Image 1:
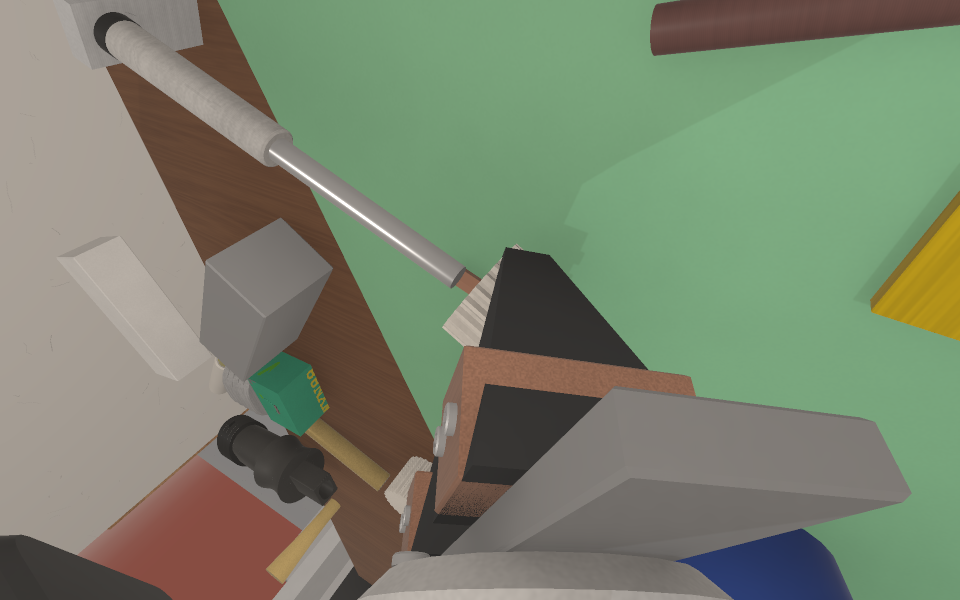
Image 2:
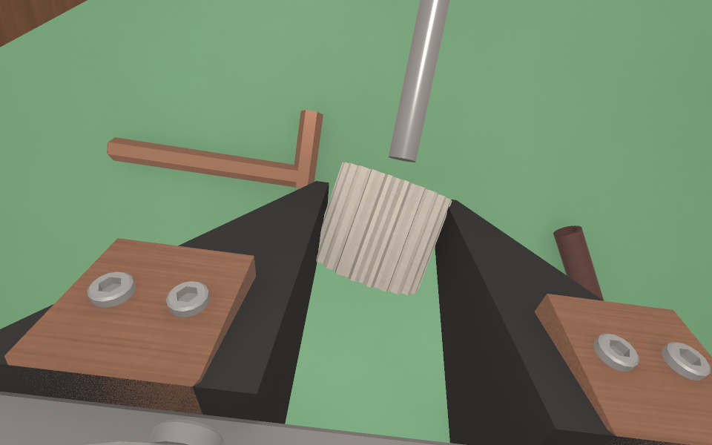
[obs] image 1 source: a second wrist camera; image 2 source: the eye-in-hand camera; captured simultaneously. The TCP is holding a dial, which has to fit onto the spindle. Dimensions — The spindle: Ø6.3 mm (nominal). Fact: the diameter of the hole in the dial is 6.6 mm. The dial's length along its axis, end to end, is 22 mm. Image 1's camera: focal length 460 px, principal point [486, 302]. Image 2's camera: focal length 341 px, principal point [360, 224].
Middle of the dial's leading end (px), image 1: [479, 285]
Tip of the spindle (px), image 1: [458, 277]
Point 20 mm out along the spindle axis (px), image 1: [527, 326]
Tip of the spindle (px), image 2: [402, 159]
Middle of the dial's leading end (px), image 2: [396, 181]
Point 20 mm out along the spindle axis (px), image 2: [384, 245]
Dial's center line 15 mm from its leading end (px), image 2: [374, 242]
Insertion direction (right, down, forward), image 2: [0.19, -0.97, -0.11]
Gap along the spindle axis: 5 mm
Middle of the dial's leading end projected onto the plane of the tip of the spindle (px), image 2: [401, 159]
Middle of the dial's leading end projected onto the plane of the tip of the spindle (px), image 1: [462, 273]
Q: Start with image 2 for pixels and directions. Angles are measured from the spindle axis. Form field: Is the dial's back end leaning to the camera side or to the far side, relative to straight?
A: The back end leans 2° to the camera side.
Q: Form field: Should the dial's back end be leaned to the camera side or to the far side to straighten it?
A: The back end should be leaned 2° to the far side.
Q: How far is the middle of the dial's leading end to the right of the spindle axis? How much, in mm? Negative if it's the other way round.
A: 0
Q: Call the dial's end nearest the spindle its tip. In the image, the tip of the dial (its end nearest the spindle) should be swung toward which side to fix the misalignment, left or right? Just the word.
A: left
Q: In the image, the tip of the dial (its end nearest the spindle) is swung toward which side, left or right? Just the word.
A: right
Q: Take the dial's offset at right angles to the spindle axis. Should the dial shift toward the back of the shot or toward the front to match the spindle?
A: Toward the front
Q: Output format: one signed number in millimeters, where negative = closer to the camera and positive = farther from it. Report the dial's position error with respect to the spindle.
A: 2
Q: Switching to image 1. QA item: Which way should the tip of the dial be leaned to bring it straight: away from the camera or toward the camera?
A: The tip should be leaned 6° away from the camera.
